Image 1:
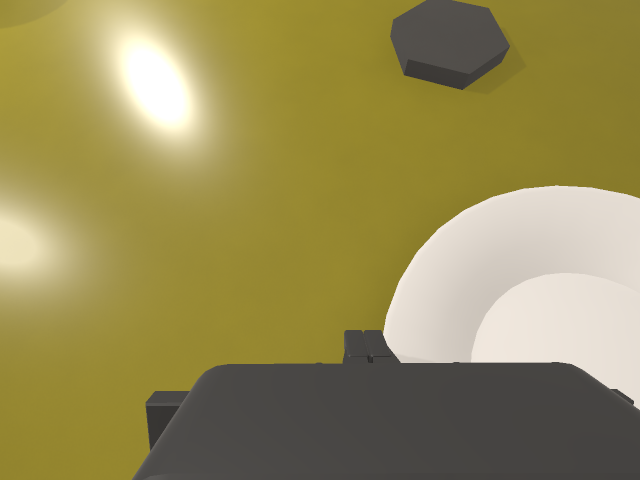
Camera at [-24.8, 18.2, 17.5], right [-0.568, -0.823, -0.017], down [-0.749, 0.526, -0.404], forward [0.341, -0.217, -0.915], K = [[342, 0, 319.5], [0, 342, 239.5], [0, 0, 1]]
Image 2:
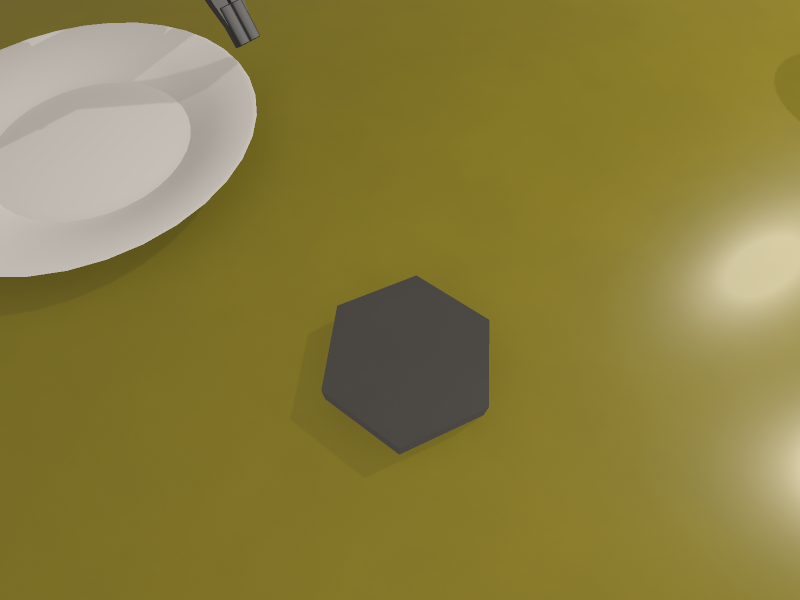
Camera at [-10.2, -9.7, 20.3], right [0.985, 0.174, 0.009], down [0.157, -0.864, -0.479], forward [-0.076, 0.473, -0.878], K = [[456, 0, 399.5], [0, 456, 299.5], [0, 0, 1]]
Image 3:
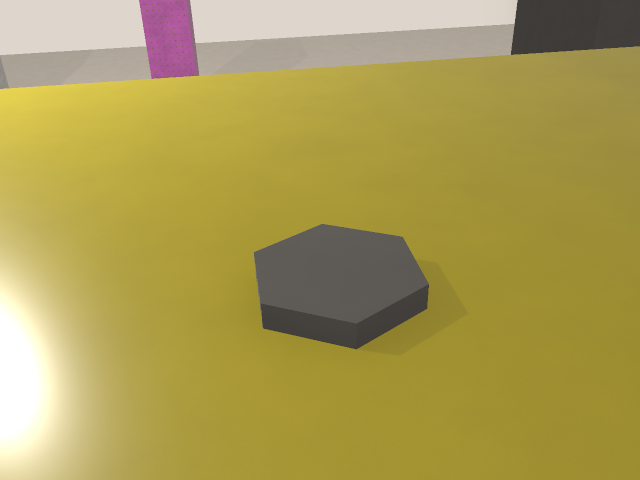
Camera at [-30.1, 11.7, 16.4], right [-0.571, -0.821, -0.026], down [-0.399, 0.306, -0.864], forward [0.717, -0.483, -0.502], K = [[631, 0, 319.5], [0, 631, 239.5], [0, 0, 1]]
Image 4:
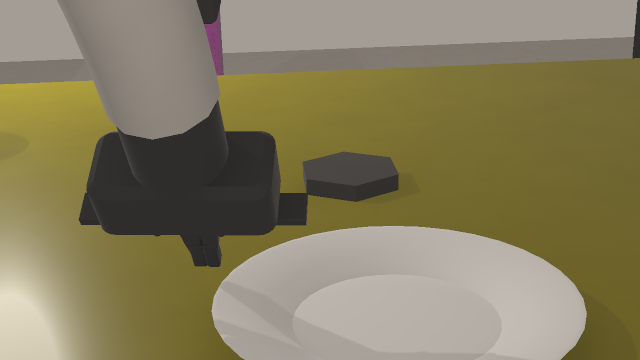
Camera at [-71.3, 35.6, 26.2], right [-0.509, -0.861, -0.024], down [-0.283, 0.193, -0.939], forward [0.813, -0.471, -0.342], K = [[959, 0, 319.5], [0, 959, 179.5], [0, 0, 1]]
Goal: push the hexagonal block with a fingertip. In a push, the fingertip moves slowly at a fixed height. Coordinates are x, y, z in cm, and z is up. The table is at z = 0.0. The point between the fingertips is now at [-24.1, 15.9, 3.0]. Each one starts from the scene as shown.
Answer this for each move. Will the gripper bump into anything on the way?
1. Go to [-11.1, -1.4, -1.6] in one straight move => Yes.
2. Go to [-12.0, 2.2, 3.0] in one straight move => No.
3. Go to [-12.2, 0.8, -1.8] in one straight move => Yes.
